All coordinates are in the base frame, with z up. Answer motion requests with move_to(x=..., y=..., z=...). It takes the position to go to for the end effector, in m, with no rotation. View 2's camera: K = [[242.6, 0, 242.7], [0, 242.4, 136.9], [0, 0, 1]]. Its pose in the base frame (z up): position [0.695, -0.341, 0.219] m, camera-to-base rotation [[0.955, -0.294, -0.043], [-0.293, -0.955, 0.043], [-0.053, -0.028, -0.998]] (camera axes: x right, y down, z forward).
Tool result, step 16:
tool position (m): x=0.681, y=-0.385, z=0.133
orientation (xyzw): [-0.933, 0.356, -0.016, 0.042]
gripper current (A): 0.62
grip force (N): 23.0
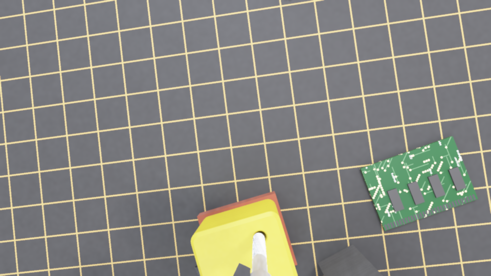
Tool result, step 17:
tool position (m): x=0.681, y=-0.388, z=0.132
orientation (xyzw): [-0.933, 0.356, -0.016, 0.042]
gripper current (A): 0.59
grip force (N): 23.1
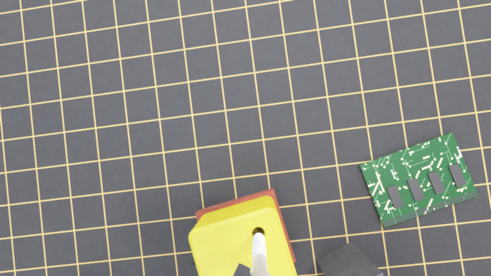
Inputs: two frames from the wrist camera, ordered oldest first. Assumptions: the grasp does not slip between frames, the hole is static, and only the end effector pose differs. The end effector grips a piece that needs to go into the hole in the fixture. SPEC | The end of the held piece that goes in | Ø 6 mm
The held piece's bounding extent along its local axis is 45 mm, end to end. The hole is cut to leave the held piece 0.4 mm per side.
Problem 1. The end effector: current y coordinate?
-0.388

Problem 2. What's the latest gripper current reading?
0.59 A

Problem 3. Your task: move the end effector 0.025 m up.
move_to(x=0.681, y=-0.388, z=0.157)

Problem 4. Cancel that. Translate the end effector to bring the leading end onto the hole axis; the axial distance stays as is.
move_to(x=0.681, y=-0.388, z=0.132)

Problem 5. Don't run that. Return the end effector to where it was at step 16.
move_to(x=0.681, y=-0.385, z=0.133)
